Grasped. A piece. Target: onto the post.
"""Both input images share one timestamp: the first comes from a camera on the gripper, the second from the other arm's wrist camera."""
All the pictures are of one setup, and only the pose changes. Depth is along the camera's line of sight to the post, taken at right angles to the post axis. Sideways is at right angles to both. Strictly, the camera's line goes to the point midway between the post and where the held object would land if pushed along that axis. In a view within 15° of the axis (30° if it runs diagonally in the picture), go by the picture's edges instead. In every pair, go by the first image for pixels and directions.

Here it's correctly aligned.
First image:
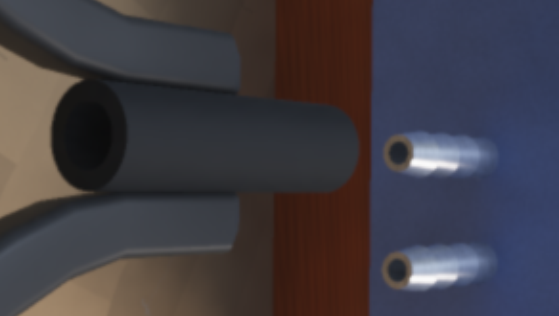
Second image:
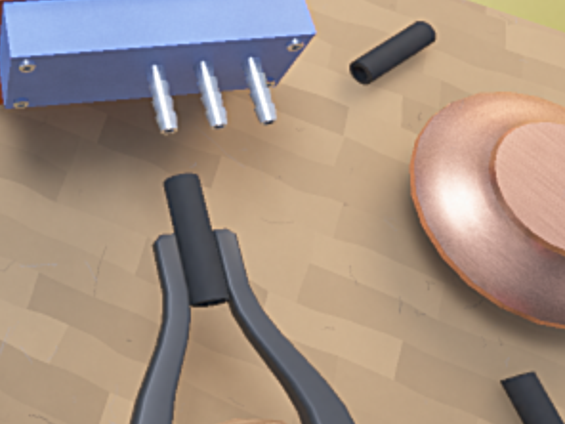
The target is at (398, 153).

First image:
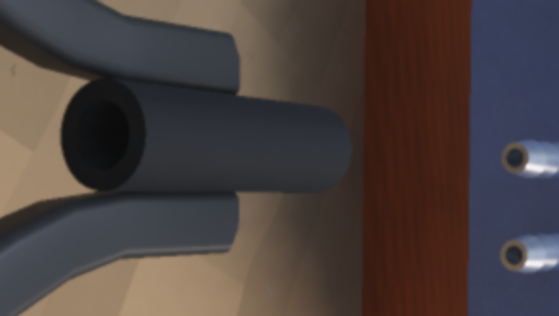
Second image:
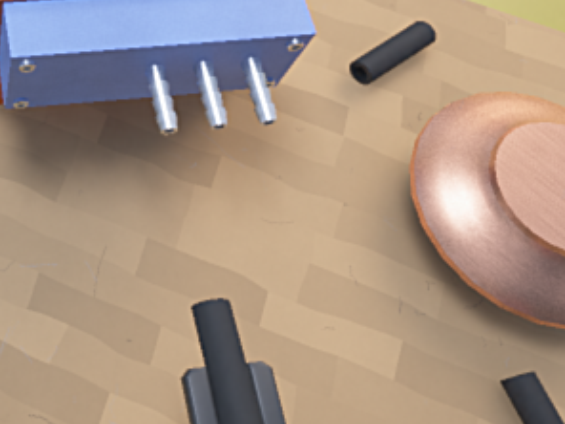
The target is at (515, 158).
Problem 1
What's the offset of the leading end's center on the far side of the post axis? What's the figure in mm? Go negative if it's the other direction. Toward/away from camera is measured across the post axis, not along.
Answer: 1.6

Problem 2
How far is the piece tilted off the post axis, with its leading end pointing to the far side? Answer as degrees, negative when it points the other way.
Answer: 3
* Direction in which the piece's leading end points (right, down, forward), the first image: [0.44, 0.01, 0.90]
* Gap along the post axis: 56.2 mm

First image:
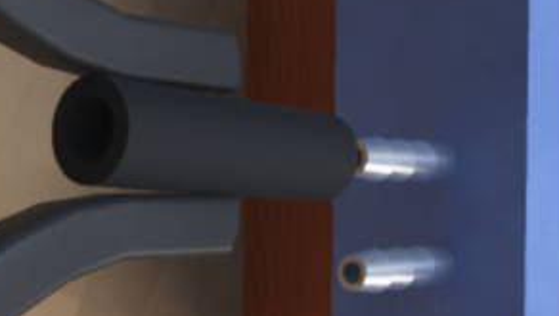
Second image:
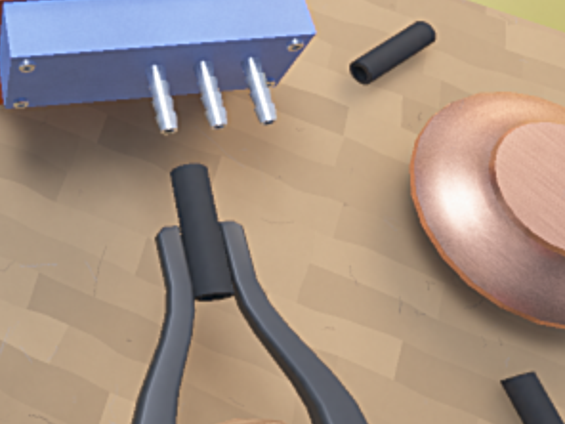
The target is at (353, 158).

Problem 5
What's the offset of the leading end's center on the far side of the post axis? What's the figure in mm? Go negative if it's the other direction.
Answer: -8.0

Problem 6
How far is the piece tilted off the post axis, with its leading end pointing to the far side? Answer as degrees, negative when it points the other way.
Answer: 0
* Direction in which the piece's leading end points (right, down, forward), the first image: [0.51, 0.05, 0.86]
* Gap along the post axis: 17.1 mm

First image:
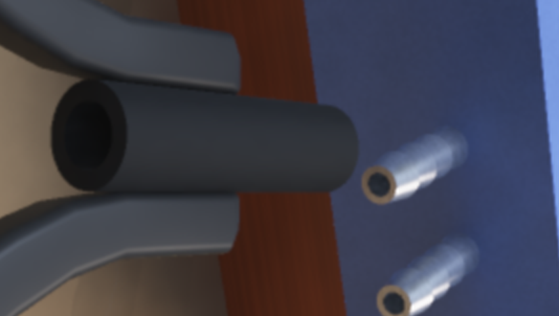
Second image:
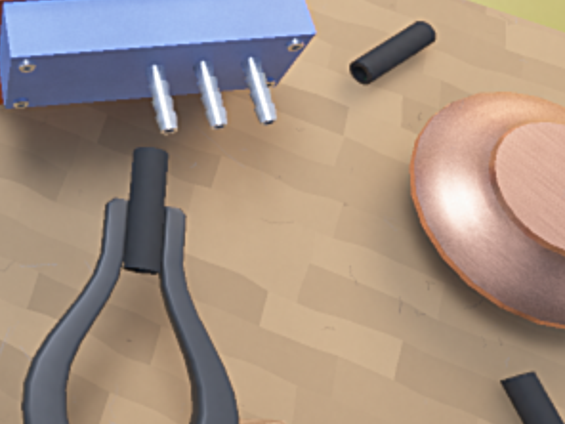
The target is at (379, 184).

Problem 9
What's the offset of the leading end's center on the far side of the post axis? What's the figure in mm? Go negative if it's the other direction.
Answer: 2.0

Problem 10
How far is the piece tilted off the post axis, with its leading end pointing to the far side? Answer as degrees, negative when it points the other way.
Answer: -2
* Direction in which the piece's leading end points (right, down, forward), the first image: [0.52, 0.01, 0.85]
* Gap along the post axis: 5.0 mm
